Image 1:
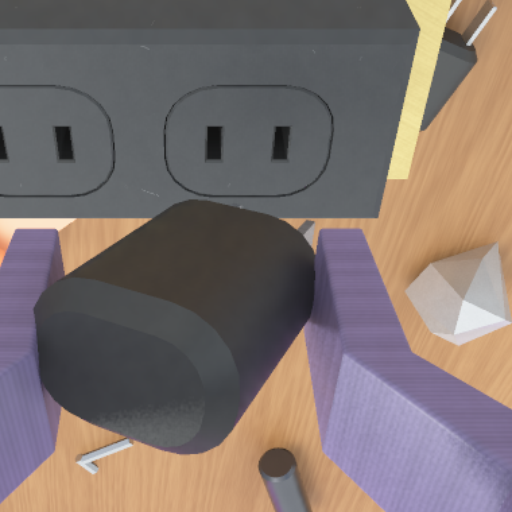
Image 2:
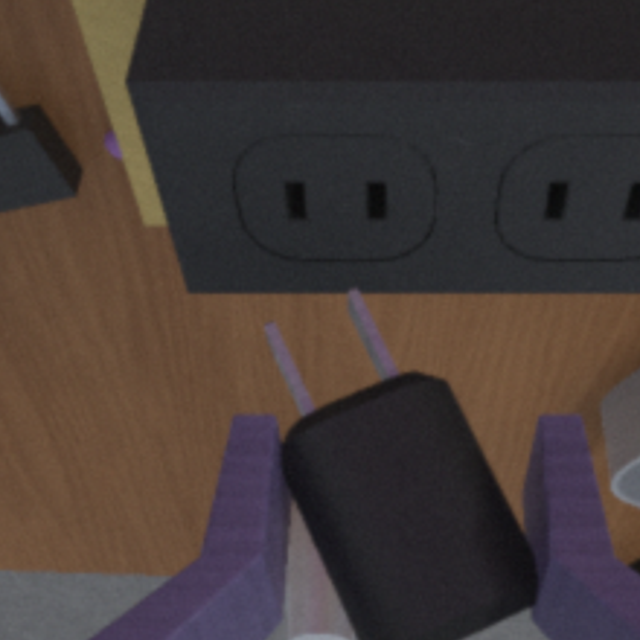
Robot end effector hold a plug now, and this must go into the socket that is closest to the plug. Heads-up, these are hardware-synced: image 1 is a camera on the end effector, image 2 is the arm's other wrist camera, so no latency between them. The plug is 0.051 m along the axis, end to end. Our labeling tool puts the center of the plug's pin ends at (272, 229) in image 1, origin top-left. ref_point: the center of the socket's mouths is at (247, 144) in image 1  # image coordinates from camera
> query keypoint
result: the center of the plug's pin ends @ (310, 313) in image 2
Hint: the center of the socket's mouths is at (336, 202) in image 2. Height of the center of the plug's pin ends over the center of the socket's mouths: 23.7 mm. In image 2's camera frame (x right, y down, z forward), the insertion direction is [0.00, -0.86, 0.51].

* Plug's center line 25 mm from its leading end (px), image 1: (212, 286)
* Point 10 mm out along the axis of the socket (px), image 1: (251, 176)
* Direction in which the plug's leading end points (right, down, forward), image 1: [0.43, -0.33, 0.84]
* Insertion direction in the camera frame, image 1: [0.00, -0.67, 0.74]
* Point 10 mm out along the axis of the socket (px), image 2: (333, 248)
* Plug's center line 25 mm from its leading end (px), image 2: (384, 467)
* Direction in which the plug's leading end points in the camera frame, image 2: [-0.43, -0.89, 0.16]
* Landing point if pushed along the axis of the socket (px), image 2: (319, 199)
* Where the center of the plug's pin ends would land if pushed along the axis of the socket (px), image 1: (261, 147)

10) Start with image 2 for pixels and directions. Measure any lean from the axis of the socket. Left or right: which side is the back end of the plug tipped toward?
Right

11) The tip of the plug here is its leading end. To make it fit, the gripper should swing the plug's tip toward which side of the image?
Right

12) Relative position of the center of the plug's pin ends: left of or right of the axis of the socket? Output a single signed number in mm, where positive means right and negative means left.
-2.7

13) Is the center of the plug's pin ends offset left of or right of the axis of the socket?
Left

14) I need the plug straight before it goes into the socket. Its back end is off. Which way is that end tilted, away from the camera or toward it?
Away from the camera.

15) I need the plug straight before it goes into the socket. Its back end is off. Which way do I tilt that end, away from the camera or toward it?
Toward the camera.

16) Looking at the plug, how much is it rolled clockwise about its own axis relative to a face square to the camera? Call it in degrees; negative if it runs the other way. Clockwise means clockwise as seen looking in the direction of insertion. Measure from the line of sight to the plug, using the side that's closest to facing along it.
8

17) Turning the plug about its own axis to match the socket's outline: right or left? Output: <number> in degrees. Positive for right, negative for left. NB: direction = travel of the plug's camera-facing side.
0

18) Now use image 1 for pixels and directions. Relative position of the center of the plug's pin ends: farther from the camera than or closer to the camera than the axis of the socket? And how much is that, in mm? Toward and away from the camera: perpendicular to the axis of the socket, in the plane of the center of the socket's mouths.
0.9 mm farther

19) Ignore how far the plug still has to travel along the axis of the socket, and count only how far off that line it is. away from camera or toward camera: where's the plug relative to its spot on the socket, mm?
away from camera, 0.9 mm
